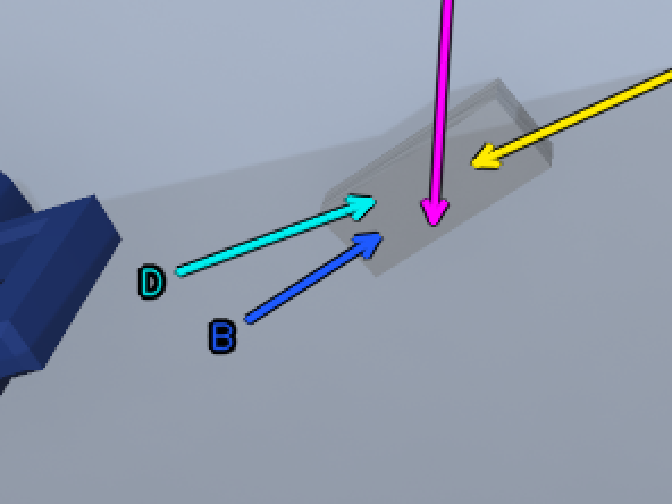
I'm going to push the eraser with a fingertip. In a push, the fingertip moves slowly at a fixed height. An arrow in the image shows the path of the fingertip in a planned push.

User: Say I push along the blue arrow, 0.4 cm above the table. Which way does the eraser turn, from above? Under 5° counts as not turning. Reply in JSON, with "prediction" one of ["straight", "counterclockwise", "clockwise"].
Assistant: {"prediction": "straight"}
